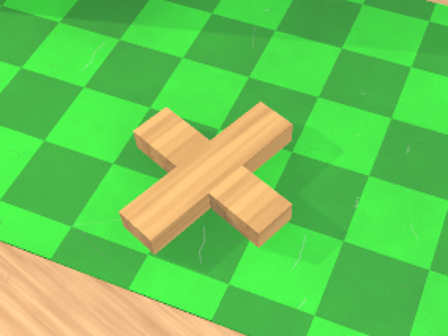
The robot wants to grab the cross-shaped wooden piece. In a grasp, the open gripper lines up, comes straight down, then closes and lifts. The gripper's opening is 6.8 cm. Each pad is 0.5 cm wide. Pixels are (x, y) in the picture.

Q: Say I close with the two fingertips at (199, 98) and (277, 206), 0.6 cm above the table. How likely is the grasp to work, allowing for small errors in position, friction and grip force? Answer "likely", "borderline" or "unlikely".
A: unlikely
